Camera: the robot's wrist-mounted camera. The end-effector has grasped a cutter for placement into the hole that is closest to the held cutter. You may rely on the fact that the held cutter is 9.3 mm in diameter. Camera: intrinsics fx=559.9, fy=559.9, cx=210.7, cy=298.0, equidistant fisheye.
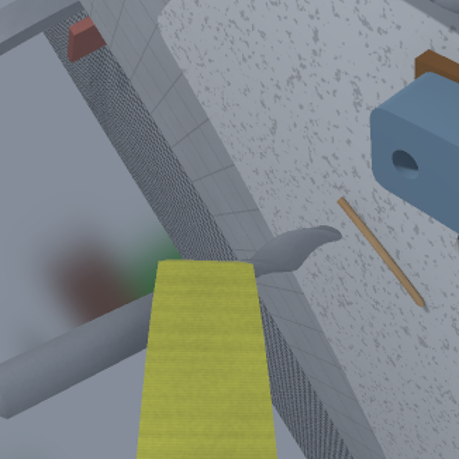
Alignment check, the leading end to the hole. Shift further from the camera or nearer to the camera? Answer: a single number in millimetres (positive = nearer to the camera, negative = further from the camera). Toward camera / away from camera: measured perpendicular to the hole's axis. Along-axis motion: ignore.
-0.2
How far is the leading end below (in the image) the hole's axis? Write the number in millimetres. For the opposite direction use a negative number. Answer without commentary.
0.9
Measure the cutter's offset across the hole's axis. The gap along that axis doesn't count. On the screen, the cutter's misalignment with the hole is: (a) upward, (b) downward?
(b) downward
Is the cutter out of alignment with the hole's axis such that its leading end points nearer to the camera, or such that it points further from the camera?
Further
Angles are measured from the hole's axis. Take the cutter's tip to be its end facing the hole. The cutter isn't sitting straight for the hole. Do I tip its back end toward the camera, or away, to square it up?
Away
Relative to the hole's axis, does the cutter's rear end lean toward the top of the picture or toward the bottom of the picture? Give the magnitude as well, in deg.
9° up
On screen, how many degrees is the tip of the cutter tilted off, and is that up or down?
9°, down
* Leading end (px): [327, 233]
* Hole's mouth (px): [405, 164]
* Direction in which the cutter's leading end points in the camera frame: [0.75, -0.37, 0.55]
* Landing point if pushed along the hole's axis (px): [407, 166]
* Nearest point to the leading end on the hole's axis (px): [325, 230]
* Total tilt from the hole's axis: 23°
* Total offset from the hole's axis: 0.9 mm
